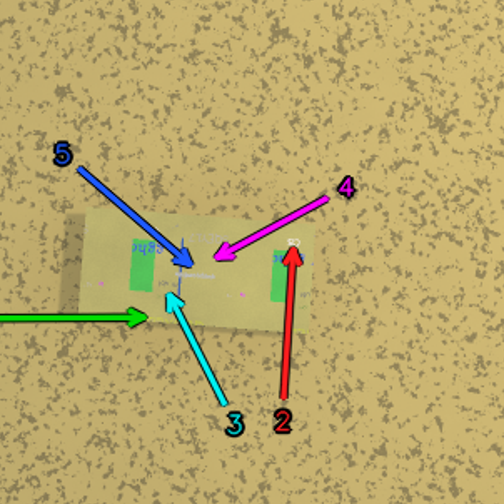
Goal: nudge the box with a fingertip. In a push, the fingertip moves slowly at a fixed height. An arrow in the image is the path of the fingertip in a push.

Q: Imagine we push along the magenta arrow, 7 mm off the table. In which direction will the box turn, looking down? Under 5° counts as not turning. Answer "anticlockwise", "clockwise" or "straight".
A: clockwise
